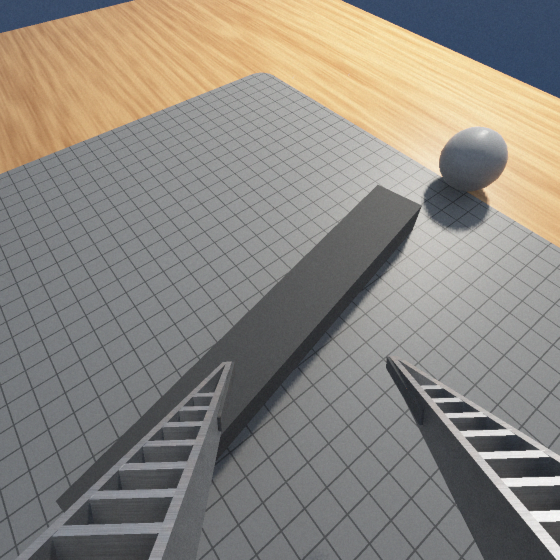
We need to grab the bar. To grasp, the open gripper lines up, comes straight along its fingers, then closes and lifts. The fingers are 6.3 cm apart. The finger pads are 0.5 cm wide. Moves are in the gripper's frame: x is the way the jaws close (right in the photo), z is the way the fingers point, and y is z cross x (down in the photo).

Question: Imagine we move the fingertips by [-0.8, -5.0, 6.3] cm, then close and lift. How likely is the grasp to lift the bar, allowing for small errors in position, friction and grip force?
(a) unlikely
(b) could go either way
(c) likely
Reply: a

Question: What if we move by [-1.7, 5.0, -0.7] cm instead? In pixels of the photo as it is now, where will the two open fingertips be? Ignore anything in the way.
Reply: [201, 480] and [346, 476]

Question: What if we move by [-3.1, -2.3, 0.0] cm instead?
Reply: [155, 317] and [311, 312]

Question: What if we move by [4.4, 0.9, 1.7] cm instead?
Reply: [334, 363] and [469, 359]

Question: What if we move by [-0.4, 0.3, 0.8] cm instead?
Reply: [227, 366] and [370, 361]
